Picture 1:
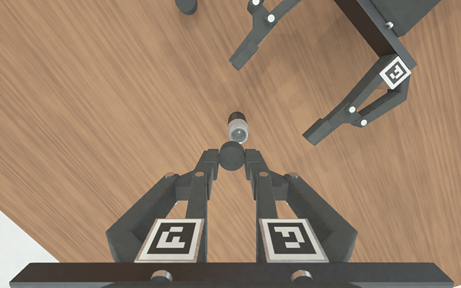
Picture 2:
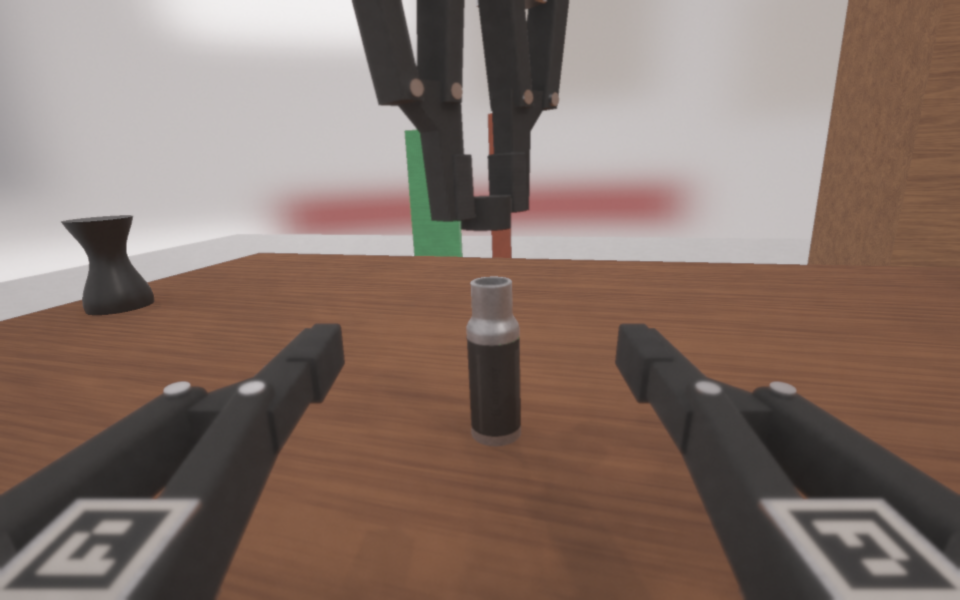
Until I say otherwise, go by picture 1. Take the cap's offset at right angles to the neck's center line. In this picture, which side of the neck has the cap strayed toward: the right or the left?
It has strayed toward the left.
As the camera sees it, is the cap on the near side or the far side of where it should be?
the far side
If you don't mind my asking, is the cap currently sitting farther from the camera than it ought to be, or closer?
farther
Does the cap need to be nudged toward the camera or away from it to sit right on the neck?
Toward it
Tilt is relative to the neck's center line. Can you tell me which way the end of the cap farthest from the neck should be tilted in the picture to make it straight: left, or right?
Right
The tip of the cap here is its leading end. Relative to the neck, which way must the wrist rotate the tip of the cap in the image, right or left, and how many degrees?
Left, 2 degrees
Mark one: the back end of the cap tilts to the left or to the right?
left
